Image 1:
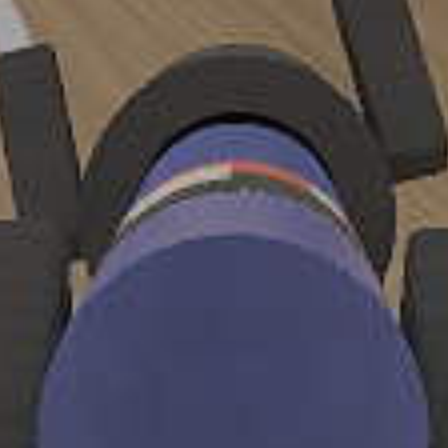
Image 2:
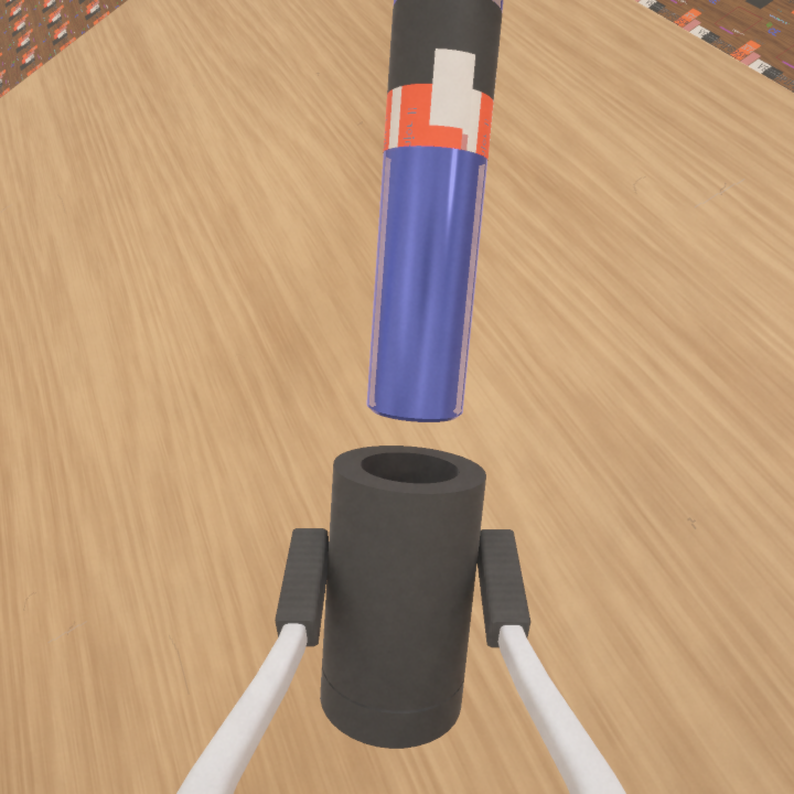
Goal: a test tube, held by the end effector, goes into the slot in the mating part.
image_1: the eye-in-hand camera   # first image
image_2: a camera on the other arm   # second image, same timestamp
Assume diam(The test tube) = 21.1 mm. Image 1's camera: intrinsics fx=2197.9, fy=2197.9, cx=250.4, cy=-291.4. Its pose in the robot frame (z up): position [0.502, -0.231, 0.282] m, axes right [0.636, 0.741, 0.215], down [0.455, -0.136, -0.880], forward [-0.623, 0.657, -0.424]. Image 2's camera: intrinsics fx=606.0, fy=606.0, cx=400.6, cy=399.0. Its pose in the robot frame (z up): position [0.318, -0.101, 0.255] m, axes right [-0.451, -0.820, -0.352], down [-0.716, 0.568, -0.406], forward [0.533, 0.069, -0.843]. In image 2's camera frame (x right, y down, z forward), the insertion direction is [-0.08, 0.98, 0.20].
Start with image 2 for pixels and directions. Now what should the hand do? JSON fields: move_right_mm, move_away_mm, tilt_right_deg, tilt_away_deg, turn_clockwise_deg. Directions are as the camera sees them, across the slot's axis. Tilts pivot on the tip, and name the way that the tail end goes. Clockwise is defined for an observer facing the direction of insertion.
{"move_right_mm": 0.0, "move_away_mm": 0.0, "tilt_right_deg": 0, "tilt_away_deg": 0, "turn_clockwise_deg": 0}

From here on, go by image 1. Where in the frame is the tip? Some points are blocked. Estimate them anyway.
(237,228)

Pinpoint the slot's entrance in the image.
(237,215)

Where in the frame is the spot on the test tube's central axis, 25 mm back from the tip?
(236,257)

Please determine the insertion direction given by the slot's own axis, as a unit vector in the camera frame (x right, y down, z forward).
[0.00, 0.13, 0.99]

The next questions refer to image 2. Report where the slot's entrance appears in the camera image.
(409,466)

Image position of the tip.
(414,411)

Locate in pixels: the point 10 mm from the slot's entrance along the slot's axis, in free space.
(413,423)

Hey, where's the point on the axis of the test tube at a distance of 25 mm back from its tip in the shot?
(423,296)

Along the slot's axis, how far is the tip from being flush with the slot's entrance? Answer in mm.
12.6 mm

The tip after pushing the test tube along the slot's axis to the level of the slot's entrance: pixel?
(409,466)

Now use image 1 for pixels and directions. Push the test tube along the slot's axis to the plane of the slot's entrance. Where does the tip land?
(237,215)
